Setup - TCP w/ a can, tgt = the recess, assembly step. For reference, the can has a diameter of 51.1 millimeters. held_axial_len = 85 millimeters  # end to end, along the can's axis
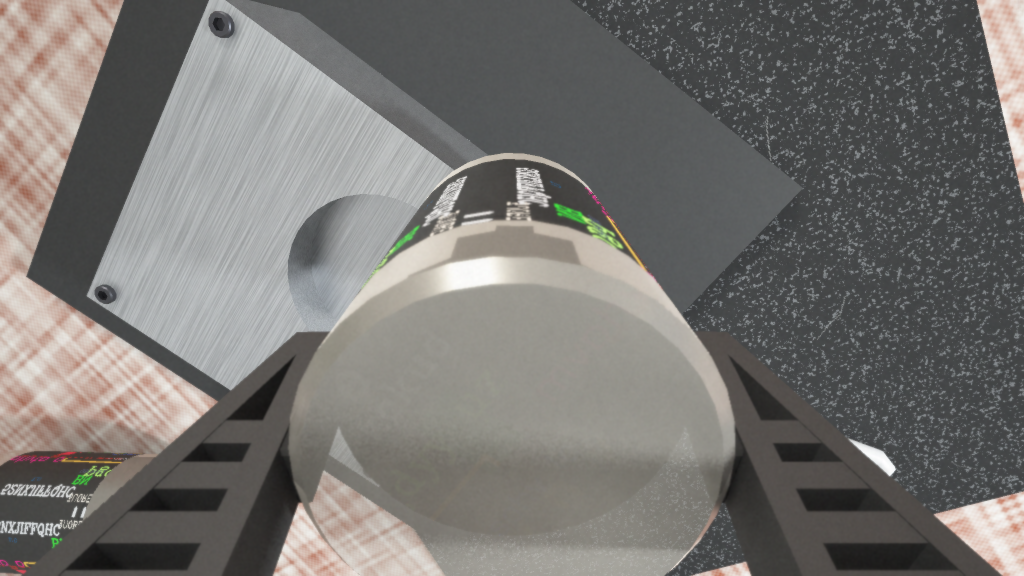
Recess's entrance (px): [377, 287]
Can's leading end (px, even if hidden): [512, 252]
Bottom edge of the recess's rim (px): [384, 370]
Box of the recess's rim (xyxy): [288, 194, 468, 370]
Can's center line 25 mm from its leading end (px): [512, 287]
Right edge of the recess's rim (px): [469, 291]
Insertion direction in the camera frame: [0.13, -0.35, 0.93]
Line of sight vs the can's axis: 17.3°
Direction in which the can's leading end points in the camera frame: [0.00, -0.36, 0.93]
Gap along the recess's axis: 8.0 mm
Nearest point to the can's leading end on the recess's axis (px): [366, 297]
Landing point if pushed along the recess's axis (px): [515, 244]
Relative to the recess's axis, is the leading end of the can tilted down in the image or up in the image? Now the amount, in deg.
0.6° up
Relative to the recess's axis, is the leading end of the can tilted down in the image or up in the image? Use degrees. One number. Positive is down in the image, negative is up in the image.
-0.6
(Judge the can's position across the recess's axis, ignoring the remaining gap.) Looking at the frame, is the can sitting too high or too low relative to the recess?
Too high
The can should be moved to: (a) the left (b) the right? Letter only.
a
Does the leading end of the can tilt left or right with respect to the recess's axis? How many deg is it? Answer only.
7.3° left
